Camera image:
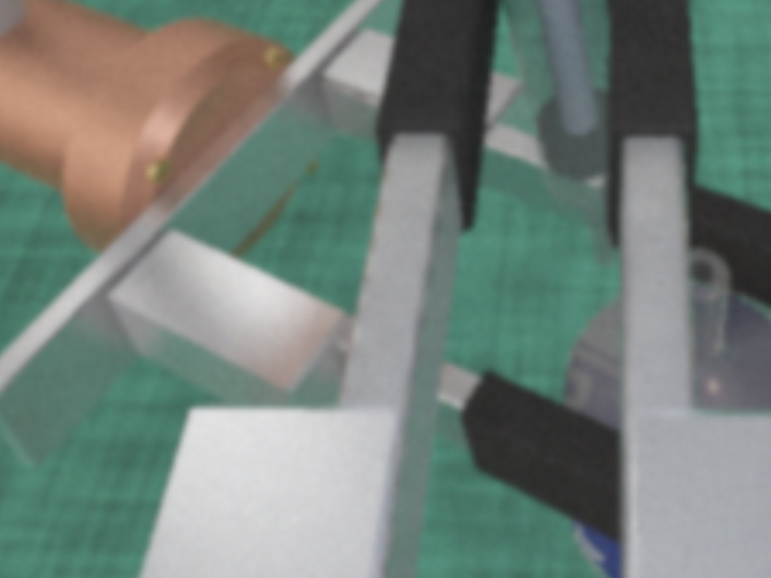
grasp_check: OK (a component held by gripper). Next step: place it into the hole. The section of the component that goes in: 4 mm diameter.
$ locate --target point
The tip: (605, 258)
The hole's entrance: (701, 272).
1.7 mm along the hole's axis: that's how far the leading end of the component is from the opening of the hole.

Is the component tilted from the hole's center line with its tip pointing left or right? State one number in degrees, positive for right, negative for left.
7
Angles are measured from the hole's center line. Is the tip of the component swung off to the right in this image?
Yes.
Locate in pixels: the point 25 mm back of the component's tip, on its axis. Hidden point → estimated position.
(587, 162)
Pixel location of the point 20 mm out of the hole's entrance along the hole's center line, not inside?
(709, 197)
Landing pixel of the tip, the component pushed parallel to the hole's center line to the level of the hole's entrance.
(605, 264)
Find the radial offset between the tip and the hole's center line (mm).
15.7 mm
